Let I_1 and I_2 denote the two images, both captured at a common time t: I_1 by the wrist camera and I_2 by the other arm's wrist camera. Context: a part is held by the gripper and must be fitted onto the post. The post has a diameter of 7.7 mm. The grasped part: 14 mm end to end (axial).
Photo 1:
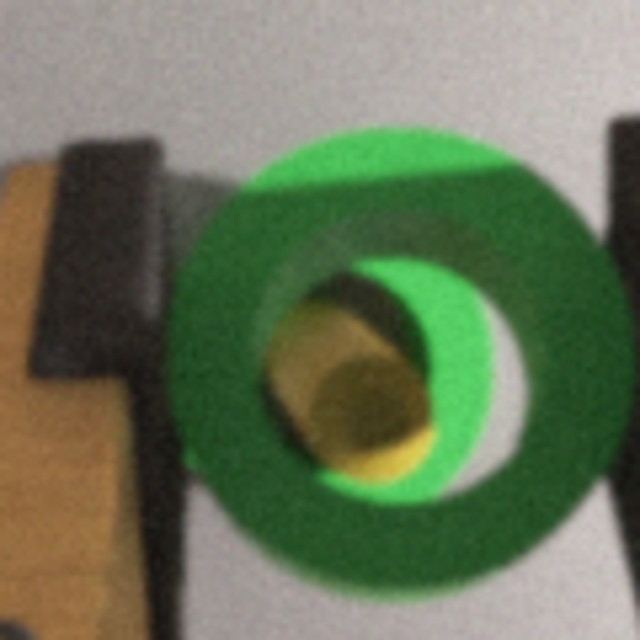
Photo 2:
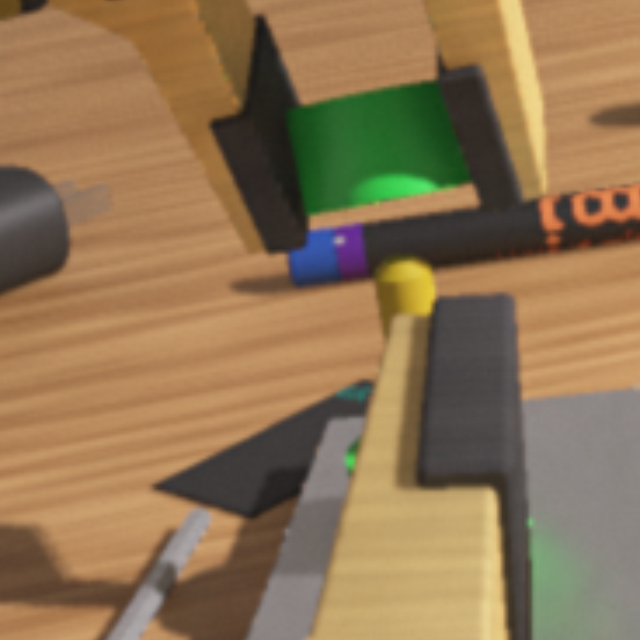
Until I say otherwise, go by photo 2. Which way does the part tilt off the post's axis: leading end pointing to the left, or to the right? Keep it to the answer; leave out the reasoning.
Right

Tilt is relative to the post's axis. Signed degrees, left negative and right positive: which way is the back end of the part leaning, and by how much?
-2°

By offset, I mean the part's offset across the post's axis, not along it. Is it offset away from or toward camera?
Away

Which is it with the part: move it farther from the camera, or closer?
Move it closer to the camera, 2.7 mm.

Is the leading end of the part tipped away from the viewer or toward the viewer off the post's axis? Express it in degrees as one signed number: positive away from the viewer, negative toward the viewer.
-16
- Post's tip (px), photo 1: (375, 423)
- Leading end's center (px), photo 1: (391, 390)
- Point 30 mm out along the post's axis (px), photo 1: (455, 515)
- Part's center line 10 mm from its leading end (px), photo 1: (397, 364)
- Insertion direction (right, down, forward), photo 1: [-0.05, -0.04, 1.00]
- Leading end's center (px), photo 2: (395, 199)
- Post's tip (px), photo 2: (399, 258)
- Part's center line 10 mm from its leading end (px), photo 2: (379, 123)
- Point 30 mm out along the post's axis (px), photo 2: (361, 31)
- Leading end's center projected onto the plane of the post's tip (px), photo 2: (403, 251)
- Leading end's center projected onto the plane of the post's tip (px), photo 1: (376, 375)

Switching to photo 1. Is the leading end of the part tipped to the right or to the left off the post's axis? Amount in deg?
Right, 6 degrees

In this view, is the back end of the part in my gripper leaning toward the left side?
Yes
